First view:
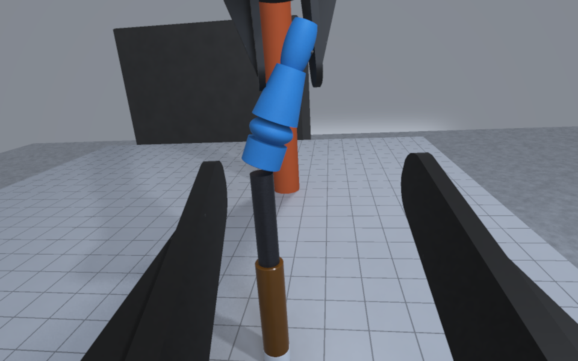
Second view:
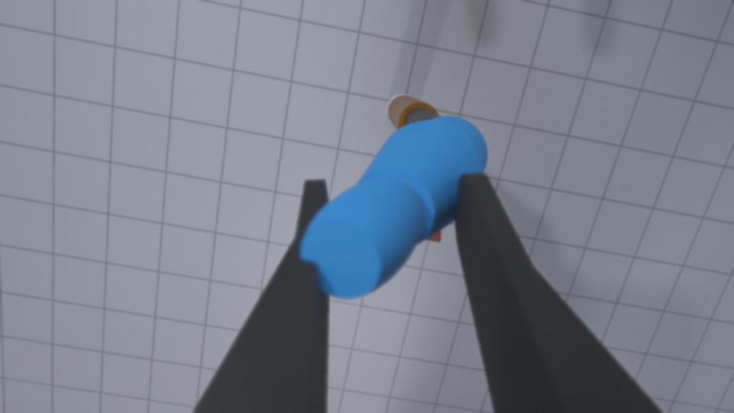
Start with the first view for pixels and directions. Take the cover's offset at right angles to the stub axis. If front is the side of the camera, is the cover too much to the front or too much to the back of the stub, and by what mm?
Too much to the back, 2.8 mm.

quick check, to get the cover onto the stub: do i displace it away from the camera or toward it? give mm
toward the camera, 2.8 mm

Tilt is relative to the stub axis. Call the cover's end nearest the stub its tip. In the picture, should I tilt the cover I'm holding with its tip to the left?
No

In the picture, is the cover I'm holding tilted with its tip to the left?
Yes
